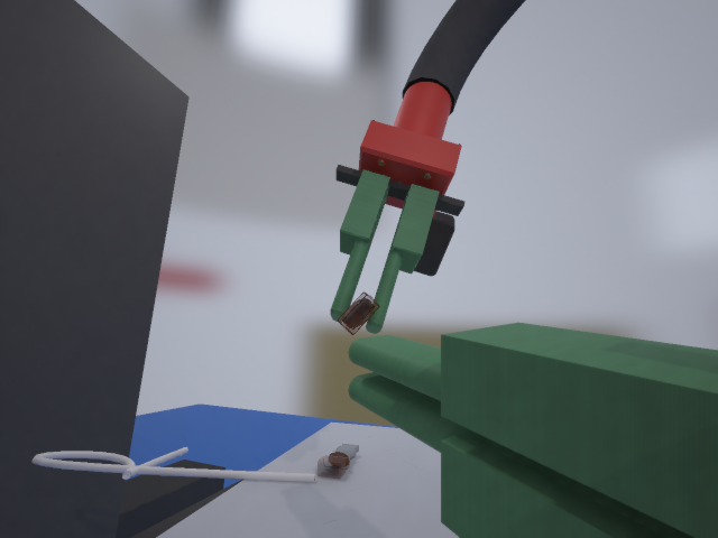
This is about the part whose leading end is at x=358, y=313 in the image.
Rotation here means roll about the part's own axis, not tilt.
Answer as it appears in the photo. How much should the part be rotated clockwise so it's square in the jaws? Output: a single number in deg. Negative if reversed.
-26
